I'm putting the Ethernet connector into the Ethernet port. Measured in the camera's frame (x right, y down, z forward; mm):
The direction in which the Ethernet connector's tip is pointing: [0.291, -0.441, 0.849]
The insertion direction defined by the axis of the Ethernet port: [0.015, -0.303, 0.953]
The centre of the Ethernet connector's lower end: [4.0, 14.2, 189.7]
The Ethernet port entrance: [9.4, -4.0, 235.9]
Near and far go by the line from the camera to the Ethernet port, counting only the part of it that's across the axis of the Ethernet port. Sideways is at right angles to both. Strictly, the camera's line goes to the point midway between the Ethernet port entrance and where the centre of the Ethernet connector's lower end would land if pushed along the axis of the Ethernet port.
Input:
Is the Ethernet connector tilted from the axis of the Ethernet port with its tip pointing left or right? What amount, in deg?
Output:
right, 17°
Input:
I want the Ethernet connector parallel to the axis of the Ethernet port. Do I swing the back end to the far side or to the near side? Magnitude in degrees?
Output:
near side, 9°
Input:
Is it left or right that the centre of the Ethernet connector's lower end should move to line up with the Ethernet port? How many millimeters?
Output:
right, 4.9 mm
